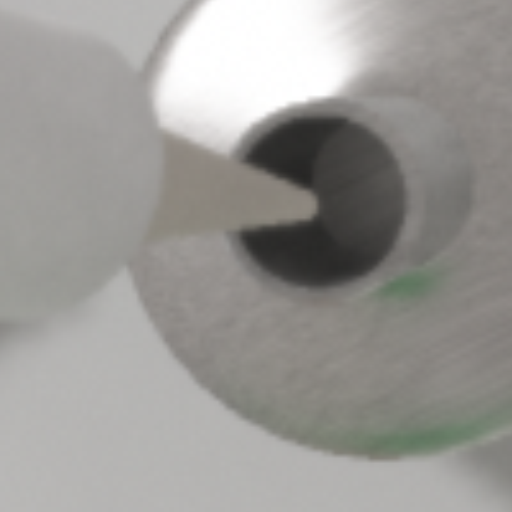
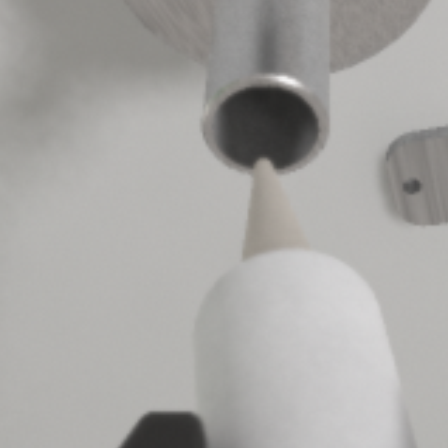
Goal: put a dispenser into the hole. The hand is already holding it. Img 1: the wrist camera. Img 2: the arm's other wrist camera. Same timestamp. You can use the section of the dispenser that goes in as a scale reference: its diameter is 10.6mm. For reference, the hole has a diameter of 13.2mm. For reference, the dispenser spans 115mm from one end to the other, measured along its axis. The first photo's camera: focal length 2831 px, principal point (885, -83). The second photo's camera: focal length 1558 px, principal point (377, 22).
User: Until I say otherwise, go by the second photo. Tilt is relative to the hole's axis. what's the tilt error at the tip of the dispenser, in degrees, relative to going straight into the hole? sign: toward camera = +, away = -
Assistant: -16°
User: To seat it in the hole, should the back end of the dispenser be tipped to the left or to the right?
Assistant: left
